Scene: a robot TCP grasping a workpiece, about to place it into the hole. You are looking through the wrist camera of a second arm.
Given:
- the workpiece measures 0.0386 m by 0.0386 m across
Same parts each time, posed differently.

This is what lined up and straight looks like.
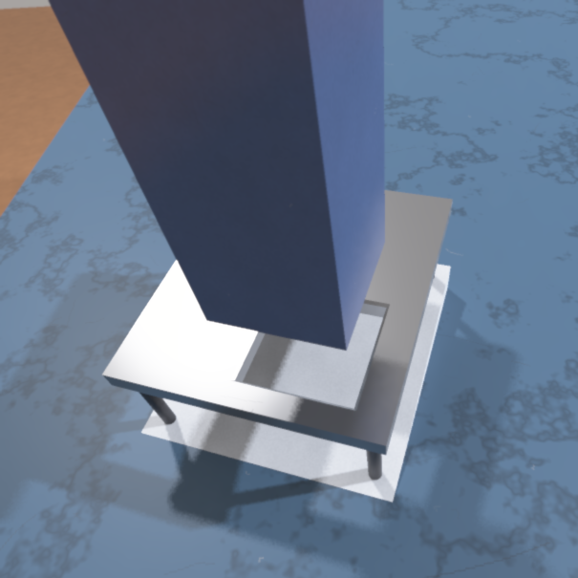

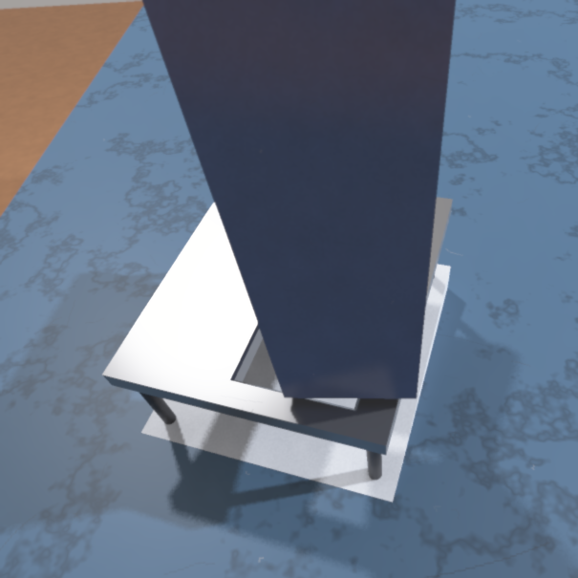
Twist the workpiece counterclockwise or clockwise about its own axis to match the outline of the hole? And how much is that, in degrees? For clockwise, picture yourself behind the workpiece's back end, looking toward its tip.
14° clockwise
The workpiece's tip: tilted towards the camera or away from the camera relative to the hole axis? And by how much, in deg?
0°
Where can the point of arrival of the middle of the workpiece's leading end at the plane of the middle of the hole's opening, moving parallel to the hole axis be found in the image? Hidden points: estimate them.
[352, 349]
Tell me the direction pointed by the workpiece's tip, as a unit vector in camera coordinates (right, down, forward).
[0.07, 0.56, 0.82]

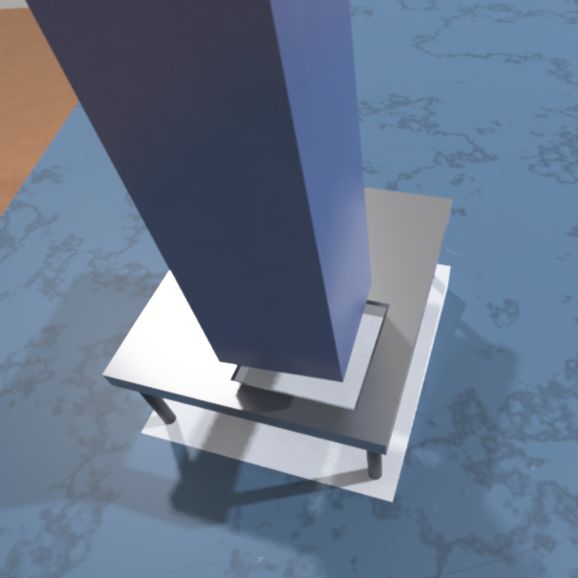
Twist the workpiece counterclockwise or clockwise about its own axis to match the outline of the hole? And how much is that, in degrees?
3° clockwise
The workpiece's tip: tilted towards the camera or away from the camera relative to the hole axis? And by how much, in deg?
2° towards
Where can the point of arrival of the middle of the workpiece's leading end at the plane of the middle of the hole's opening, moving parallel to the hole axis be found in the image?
[302, 335]
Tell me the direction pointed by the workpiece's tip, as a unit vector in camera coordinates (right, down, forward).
[0.10, 0.59, 0.80]

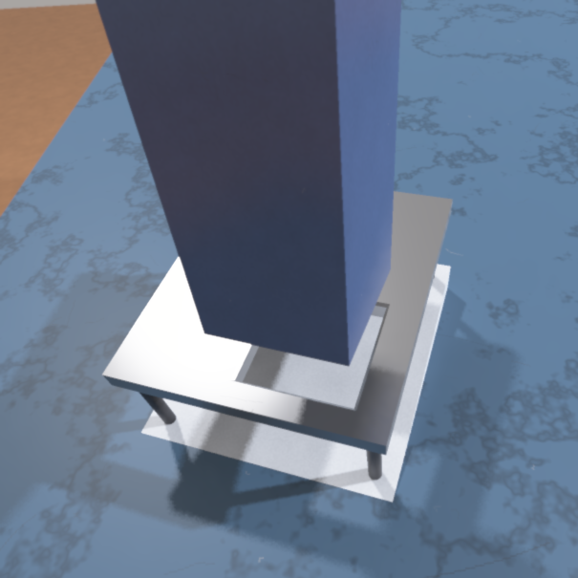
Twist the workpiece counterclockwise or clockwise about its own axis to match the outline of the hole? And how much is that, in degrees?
1° counterclockwise
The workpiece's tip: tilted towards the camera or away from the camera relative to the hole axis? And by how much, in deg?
9° towards
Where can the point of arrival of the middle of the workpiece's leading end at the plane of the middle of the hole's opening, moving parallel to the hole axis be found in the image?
[315, 357]
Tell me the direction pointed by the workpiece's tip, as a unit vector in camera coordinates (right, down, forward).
[0.03, 0.70, 0.71]

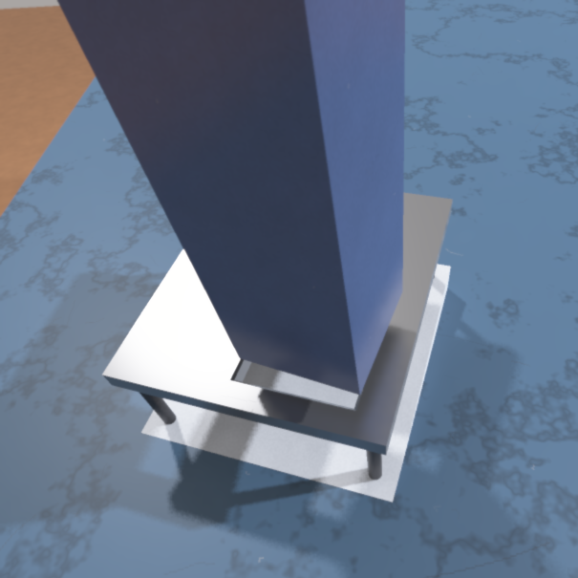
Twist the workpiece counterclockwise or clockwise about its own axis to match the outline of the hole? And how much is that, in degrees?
5° counterclockwise
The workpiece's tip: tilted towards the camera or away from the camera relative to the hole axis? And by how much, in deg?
1° away
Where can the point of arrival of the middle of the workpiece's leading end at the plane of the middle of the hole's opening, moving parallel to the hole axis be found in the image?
[326, 341]
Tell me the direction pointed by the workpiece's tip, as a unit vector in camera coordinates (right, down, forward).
[0.09, 0.55, 0.83]

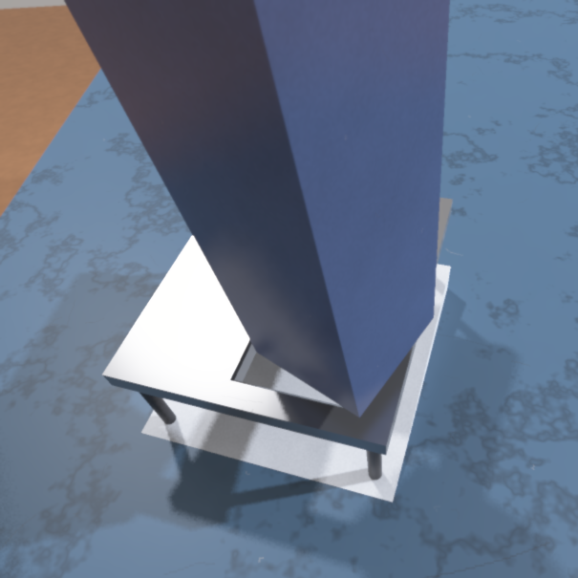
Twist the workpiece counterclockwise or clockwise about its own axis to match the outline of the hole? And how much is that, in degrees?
20° counterclockwise
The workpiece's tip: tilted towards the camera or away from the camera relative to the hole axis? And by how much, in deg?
3° away
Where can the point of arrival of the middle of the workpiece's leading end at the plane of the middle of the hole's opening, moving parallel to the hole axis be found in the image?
[346, 351]
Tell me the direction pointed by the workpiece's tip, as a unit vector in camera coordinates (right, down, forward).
[0.12, 0.51, 0.85]

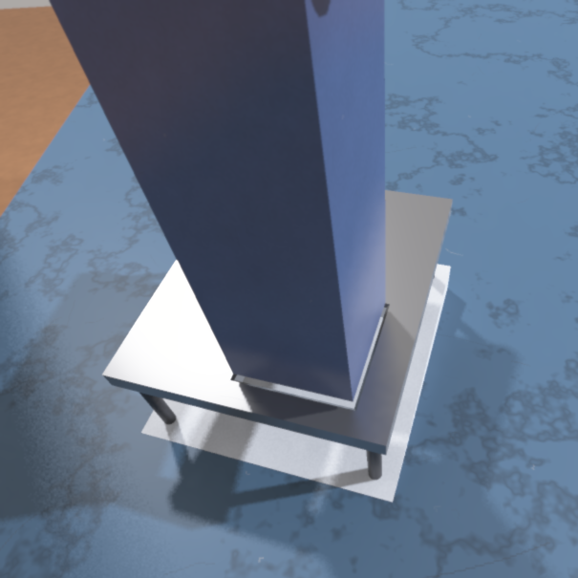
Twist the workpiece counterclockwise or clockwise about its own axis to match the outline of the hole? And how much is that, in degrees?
0°
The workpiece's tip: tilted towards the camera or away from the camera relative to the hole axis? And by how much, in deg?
0°
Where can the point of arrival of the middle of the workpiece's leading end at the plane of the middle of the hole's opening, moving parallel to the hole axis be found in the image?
[312, 341]
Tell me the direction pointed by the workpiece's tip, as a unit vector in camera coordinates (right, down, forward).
[0.07, 0.56, 0.82]
